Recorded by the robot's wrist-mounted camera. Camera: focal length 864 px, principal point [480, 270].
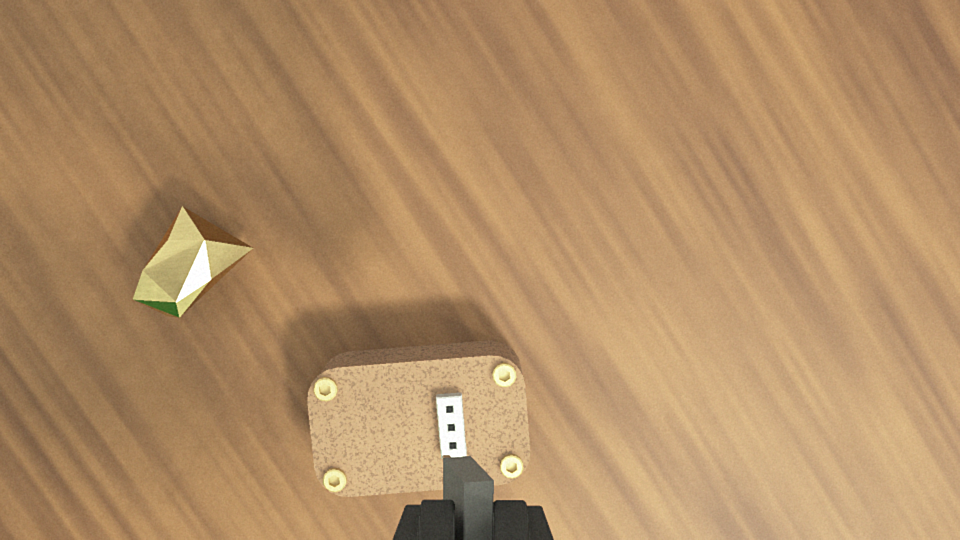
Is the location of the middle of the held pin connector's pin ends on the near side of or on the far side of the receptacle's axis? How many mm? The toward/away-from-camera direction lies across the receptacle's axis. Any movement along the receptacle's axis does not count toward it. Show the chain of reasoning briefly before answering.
Tip at [445, 480], receptacle at [451, 427]
Gap along the axis ≈ 40.1 mm
Pushed straight in, it lands at [451, 428]
Its miss has a component of 0.2 px to the far side
Scale that way ≈ 3.6 px/mm
Offset = 0.2 / 3.6 = 0.1 mm
Final answer: 0.1 mm to the far side

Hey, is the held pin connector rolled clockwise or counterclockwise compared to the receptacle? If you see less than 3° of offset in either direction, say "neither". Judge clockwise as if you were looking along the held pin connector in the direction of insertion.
clockwise

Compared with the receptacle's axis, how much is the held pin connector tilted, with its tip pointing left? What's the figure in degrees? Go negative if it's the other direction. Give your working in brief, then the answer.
Tip at [445, 480]
20 mm back along its center line: [469, 510]
If it were straight, that would be at [442, 514]
The difference has a component of 27.2 px right
At about 4.95 px/mm, that's 27.2 / 4.95 = 5.5 mm
Its tail end leans asin(5.5 / 20) = 16° that way, so its tip points left
Final answer: 16
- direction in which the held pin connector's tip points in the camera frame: [-0.28, -0.08, 0.96]
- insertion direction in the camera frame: [0.00, -0.11, 0.99]
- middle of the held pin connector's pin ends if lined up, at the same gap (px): [445, 479]
